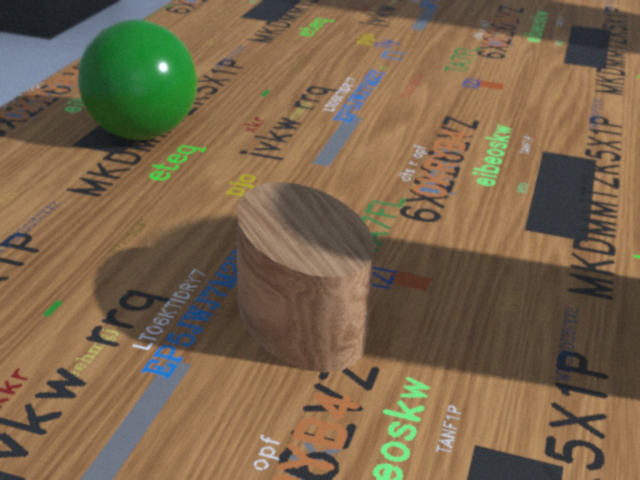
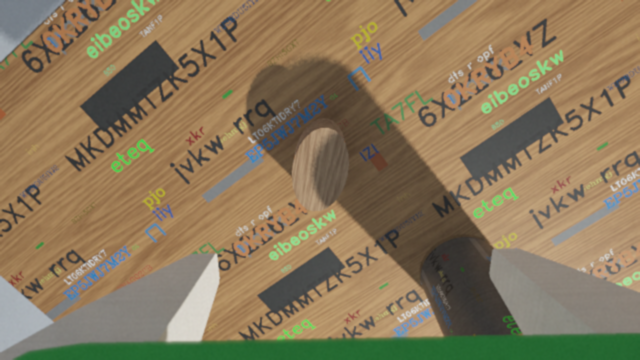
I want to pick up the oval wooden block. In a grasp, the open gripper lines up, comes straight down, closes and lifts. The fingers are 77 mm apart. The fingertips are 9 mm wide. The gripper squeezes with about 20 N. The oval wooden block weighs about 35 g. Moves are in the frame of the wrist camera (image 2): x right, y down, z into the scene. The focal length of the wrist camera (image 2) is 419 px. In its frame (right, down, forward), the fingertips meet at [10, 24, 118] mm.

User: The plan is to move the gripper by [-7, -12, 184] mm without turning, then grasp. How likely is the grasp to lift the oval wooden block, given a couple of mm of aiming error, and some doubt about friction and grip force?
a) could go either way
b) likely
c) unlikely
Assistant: a

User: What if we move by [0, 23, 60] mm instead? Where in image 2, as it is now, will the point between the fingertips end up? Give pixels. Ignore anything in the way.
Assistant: [343, 289]

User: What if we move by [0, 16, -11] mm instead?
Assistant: [358, 335]
